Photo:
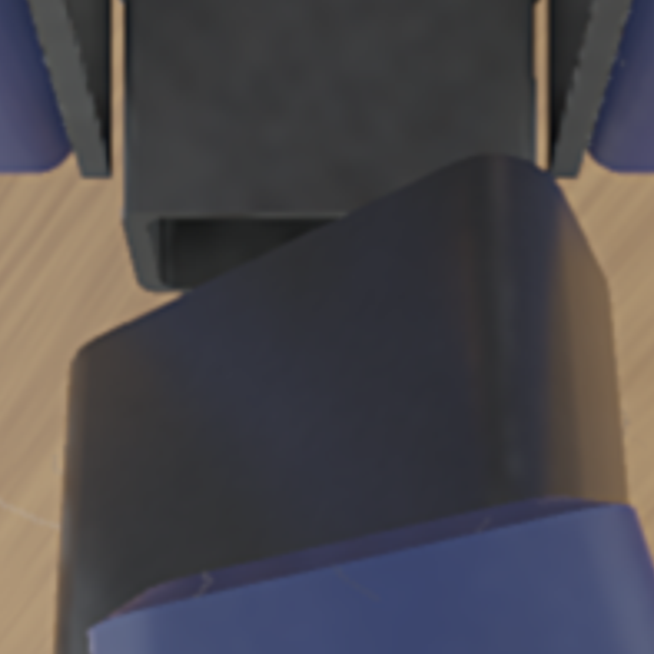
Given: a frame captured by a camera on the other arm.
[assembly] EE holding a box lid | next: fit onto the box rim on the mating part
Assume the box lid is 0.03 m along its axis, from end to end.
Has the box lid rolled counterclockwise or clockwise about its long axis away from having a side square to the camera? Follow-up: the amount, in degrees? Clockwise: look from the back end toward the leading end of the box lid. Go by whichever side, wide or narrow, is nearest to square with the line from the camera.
counterclockwise, 29°

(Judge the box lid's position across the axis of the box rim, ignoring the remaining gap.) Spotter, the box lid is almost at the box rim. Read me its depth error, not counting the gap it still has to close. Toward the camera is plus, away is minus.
+4 mm

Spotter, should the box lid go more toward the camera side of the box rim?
No

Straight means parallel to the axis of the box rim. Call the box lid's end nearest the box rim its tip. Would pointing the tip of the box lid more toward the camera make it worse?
No

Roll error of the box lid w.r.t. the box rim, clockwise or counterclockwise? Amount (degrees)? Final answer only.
counterclockwise, 30°

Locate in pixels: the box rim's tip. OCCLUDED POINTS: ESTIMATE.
[329, 254]

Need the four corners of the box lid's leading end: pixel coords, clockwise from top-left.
[37, 359], [530, 118], [631, 324], [186, 503]

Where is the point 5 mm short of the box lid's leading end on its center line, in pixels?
[331, 438]

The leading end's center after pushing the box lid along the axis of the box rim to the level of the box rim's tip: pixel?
[330, 202]

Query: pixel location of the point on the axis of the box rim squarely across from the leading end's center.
[329, 386]
